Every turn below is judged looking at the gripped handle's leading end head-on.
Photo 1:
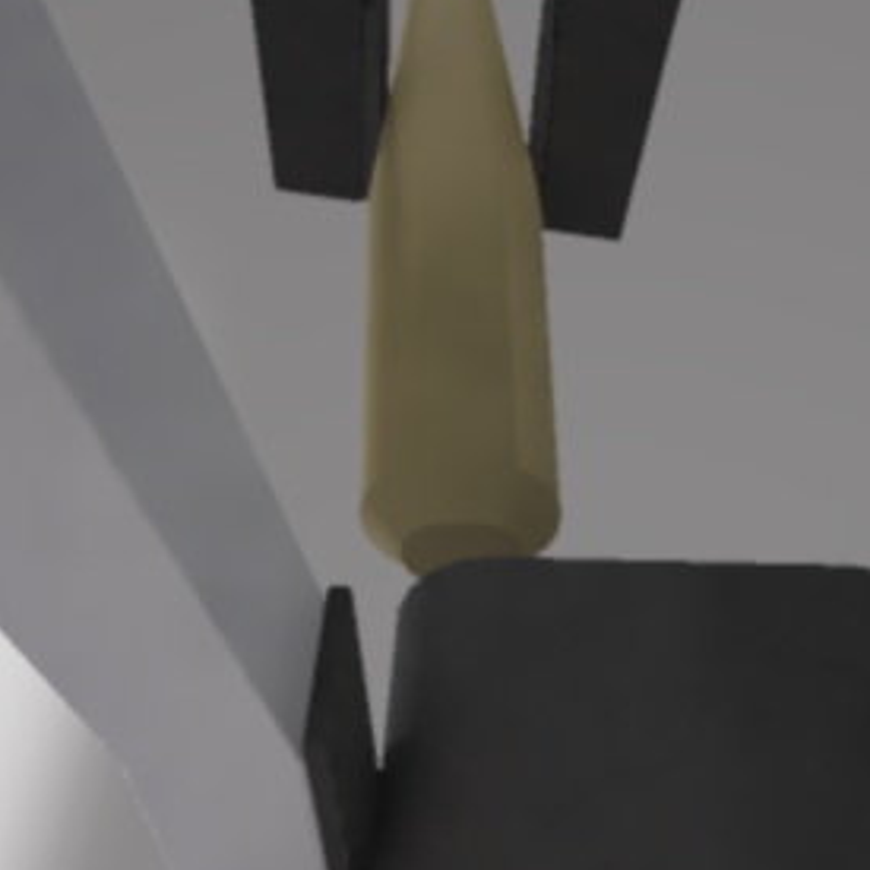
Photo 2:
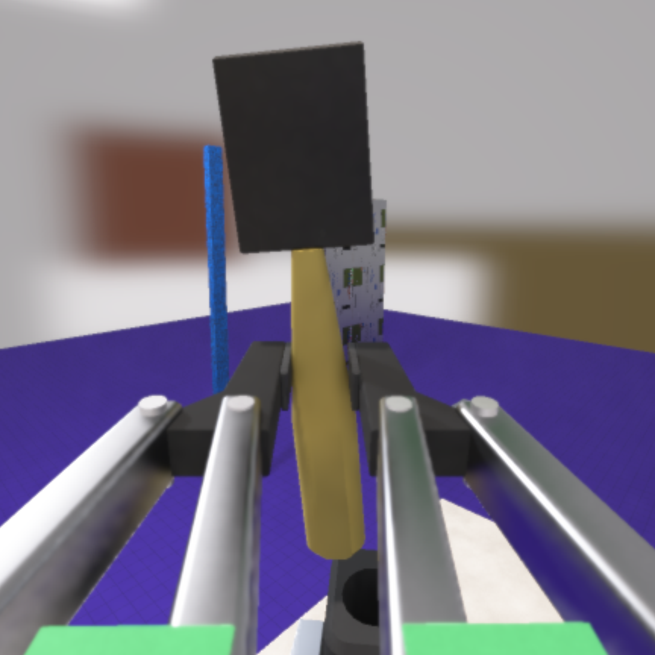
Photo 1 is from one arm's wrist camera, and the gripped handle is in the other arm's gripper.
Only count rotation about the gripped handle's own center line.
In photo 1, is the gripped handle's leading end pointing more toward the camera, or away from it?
Toward
